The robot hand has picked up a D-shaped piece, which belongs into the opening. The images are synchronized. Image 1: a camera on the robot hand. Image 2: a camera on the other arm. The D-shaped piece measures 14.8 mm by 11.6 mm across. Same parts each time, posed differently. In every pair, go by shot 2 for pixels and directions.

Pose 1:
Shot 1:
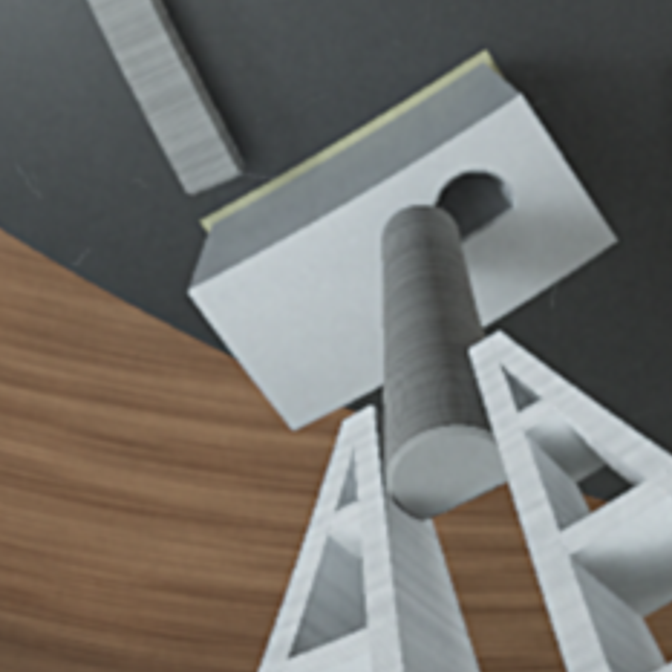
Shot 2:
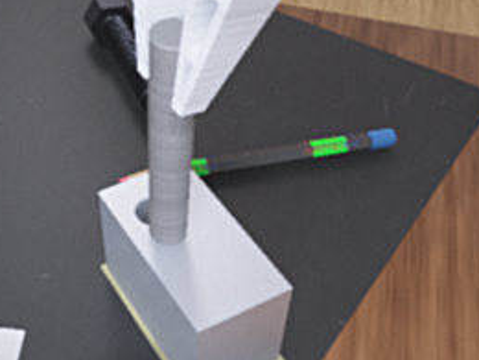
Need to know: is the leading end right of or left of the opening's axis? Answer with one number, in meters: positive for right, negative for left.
0.005
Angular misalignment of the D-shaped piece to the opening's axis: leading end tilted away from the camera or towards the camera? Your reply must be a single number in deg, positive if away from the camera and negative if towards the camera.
3
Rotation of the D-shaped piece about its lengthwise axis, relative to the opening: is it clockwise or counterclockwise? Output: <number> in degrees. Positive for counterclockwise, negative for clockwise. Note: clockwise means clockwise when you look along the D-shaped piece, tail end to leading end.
0

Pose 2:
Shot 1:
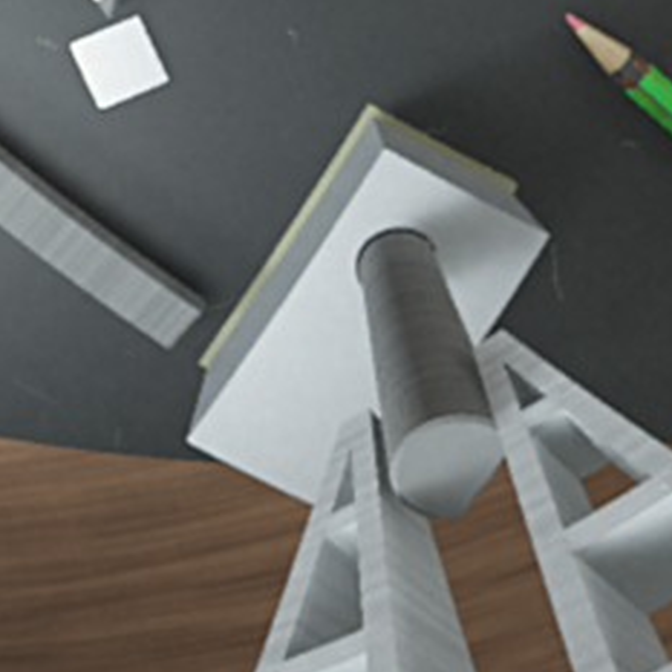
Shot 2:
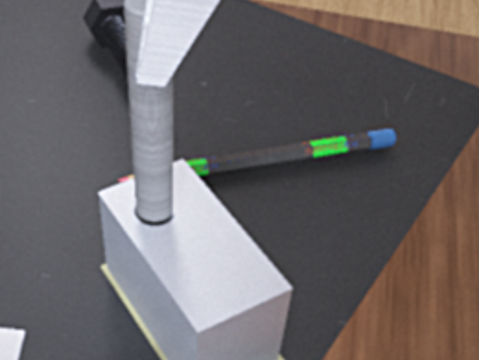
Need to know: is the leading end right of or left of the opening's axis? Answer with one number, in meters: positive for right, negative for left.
0.000
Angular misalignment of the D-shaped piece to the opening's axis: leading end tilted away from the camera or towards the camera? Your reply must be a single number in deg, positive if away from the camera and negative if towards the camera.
0
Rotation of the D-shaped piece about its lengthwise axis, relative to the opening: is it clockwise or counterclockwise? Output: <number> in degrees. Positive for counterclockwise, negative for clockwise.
0

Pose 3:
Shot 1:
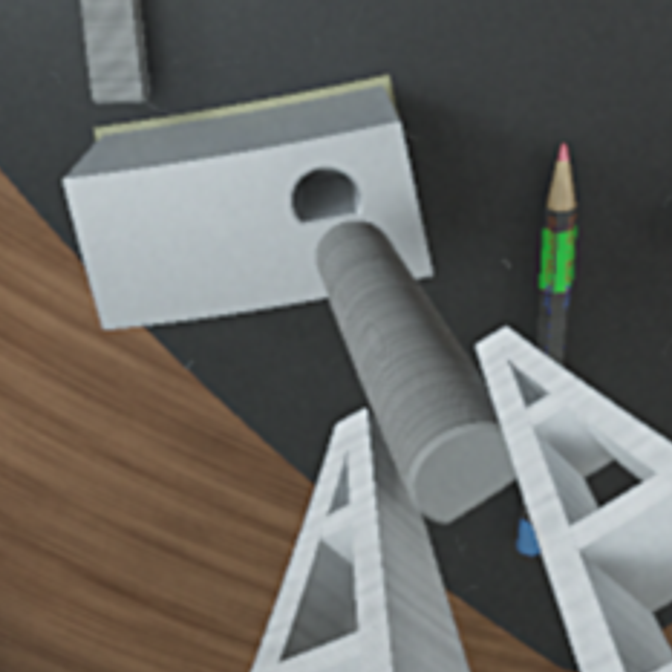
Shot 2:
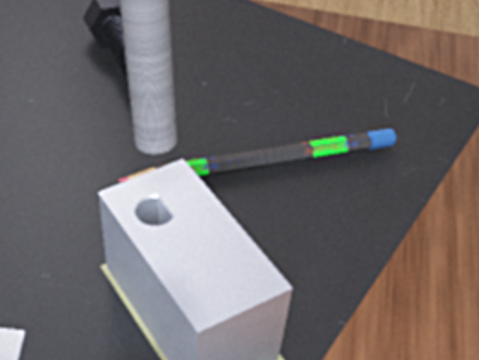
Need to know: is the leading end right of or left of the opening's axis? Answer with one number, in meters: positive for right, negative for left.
0.001
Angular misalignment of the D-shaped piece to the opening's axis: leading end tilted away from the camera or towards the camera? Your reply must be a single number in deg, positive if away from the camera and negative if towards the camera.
-6
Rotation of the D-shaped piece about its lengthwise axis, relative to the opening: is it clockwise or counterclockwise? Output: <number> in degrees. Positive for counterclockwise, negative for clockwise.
22

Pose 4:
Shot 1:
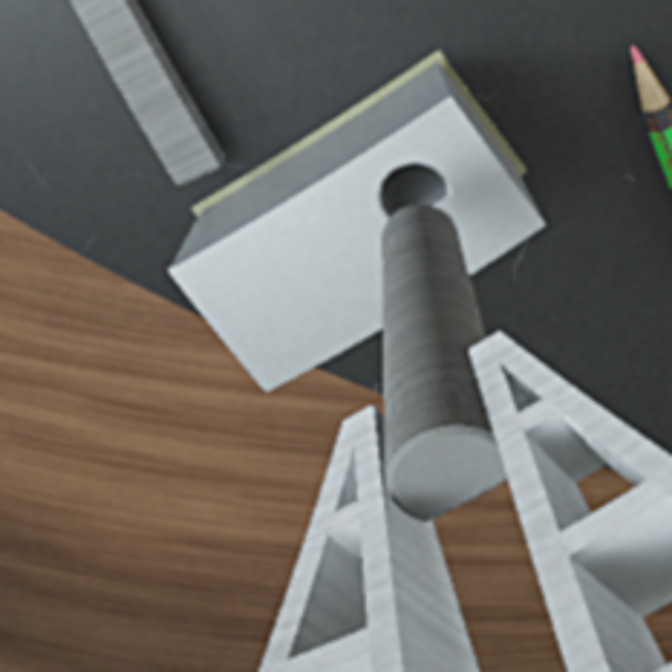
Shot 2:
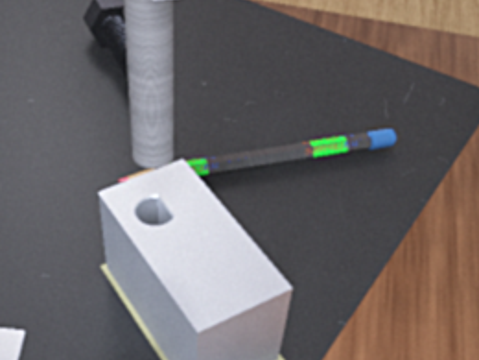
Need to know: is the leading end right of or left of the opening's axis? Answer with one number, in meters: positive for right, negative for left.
0.000
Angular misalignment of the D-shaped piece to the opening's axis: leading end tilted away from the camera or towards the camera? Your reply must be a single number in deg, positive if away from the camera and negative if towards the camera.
0
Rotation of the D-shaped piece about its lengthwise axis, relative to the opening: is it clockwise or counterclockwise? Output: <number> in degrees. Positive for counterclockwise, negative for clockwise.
0

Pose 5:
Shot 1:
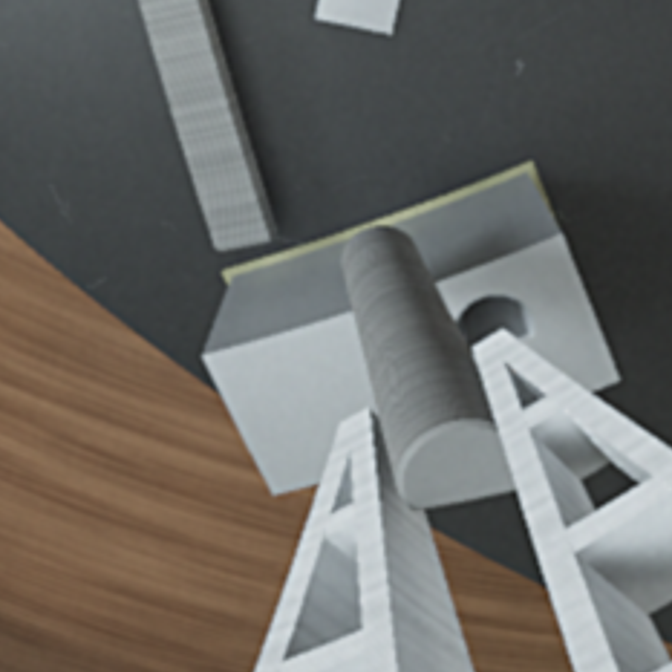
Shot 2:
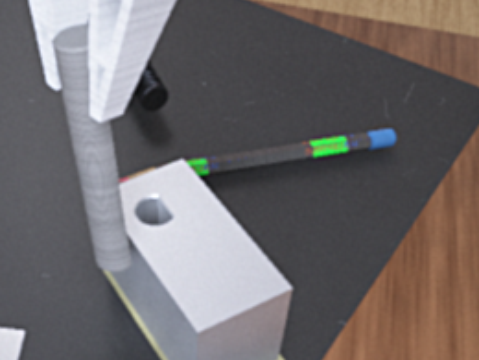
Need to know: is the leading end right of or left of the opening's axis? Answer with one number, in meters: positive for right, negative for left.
-0.015
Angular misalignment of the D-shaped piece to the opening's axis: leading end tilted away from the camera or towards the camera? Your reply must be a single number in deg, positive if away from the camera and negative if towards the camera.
-6
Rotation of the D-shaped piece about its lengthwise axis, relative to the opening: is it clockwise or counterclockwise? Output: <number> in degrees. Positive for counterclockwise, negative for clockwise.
-13
